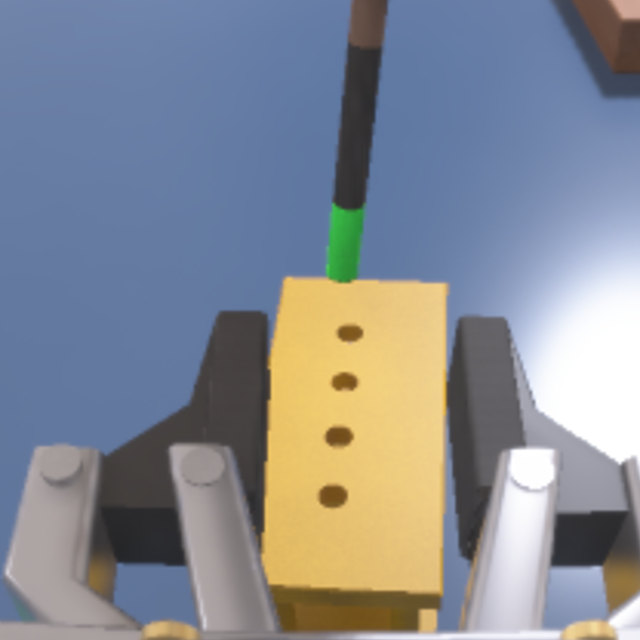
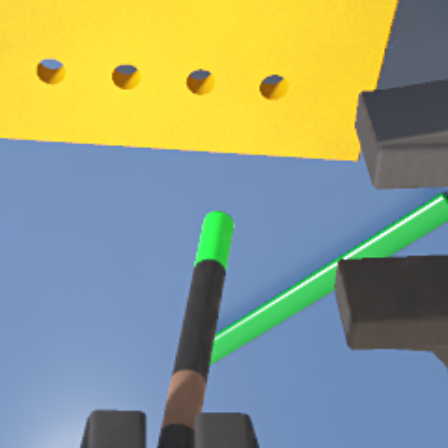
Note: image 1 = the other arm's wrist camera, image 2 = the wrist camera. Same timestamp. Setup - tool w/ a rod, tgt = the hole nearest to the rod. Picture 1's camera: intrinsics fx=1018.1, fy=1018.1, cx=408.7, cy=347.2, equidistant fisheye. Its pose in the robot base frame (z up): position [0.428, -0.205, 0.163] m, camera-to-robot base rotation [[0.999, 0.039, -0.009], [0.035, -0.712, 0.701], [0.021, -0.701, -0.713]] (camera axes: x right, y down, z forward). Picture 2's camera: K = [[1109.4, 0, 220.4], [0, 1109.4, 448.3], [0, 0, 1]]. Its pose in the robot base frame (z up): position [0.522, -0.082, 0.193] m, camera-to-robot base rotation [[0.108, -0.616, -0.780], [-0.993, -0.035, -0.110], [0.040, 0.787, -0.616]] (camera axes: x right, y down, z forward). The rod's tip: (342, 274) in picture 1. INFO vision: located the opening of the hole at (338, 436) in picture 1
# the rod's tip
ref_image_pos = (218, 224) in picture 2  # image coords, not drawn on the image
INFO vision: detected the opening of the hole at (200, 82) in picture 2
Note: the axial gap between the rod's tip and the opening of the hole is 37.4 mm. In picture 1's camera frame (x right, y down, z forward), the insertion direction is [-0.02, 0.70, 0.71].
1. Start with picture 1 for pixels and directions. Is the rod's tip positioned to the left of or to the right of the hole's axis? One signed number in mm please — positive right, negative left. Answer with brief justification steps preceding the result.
Tip at (342, 274), hole at (338, 436)
Gap along the axis ≈ 37.4 mm
Pushed straight in, it lands at (348, 443)
Its miss has a component of 8.7 px right
Scale that way ≈ 6.0 px/mm
Offset = 8.7 / 6.0 = 1.4 mm
Final answer: 1.4

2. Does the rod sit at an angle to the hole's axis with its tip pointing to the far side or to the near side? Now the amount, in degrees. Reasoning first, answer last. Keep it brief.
If it were straight, the rod would be seen about 49° from end-on
It's seen about 57° from end-on
Its back end leans 57 - 49 = 8° to the far side, so its tip points to the near side
Final answer: 8° to the near side

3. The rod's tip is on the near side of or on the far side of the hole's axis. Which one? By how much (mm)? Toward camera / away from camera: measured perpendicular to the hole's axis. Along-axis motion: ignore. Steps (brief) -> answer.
Picture 1: tip at (342, 274), hole at (338, 436)
Picture 2: tip at (218, 224), hole at (200, 82)
Let g be the gap along the axis, d the offset away from picture 1's camera, and s the offset to the right in picture 1
s ≈ 1.5 mm
In picture 1 it looks 22.6 mm out along the axis: 0.64 g + 0.77 d - 0.01 s = 22.6
In picture 2 it looks 1.6 mm across the axis (right is positive): -1.0 d + 0.03 s = 1.6
Solving: g = 37.2 mm, d = -1.6 mm
Final answer: 1.6 mm to the near side

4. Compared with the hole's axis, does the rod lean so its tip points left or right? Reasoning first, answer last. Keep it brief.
Tip at (342, 274)
30 mm back along its center line: (362, 74)
If it were straight, that would be at (336, 89)
The difference has a component of 26.4 px right
At about 8.12 px/mm, that's 26.4 / 8.12 = 3.3 mm
Its back end leans asin(3.3 / 30) = 6° that way, so its tip points left
Final answer: Left
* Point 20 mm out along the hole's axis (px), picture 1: (335, 353)
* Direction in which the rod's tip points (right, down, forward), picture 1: [-0.12, 0.80, 0.59]
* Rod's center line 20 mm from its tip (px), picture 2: (202, 310)
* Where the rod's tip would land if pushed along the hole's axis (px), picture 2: (210, 74)
